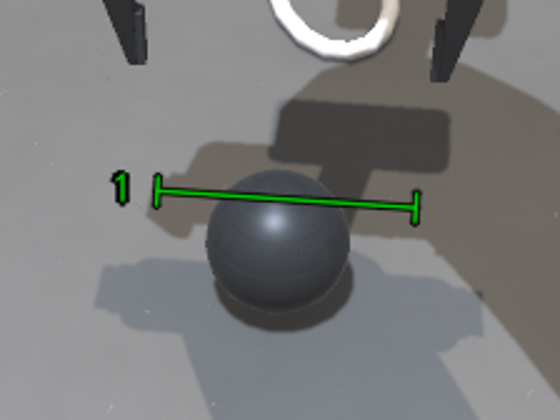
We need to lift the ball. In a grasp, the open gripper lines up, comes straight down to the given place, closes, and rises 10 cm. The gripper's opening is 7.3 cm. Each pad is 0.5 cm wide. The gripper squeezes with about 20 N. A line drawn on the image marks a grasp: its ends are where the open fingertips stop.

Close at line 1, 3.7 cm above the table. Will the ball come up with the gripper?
No.
